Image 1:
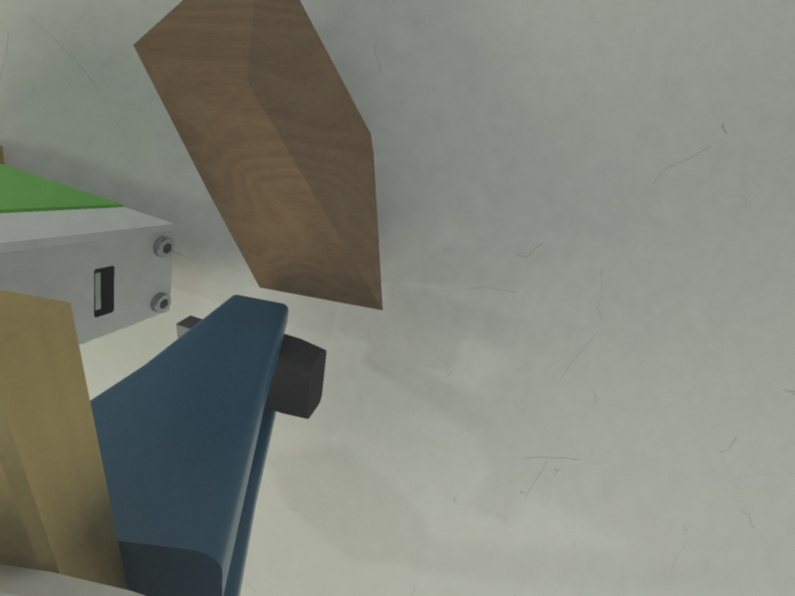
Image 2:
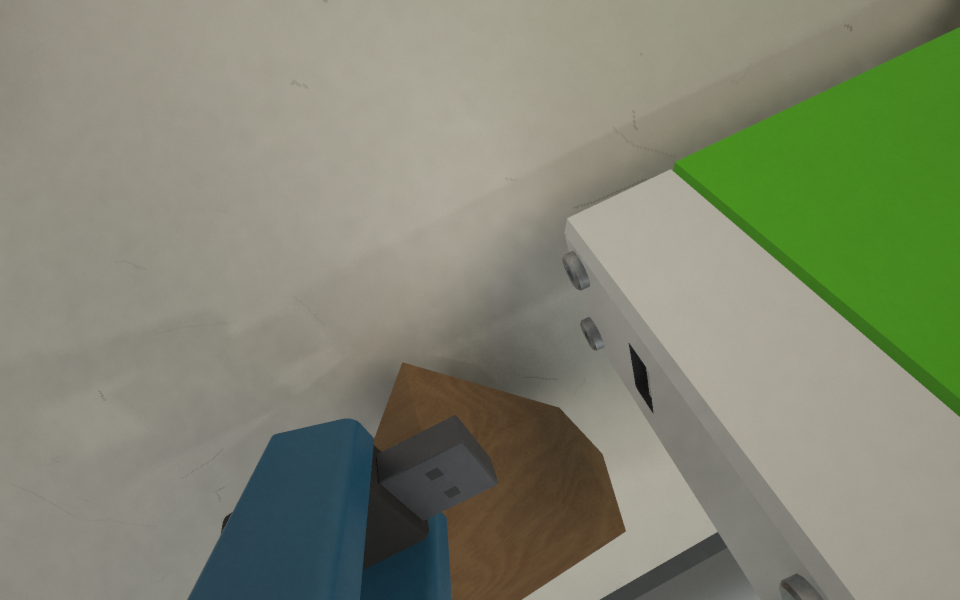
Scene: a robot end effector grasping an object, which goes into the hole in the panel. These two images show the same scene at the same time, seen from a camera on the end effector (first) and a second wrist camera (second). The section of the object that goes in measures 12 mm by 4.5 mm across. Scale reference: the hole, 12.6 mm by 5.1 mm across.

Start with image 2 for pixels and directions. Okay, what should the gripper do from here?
Tilt the object's back end 2° toward the viewer, pivoting on its tip. Twist it 8° clockwise, as seen from its back end. Shift the object 0.6 mm toward the bottom of the picture and 4.1 mm away from the viewer. Then push it straight in.
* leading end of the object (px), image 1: (184, 340)
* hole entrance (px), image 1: (104, 291)
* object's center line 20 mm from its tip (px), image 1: (261, 366)
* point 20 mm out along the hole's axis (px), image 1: (174, 318)
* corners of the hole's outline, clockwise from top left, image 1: (93, 269), (114, 265), (113, 311), (94, 318)
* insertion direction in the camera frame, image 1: [-0.94, -0.31, 0.14]
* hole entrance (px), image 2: (641, 379)
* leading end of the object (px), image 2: (478, 450)
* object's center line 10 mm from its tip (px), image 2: (412, 482)
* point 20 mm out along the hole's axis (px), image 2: (511, 439)
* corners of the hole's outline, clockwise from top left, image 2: (628, 341), (648, 370), (653, 414), (635, 387)
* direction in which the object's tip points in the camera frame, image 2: [0.89, -0.46, -0.06]
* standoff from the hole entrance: 24.3 mm
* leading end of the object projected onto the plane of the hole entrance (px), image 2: (644, 372)
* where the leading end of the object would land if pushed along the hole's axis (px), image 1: (98, 307)
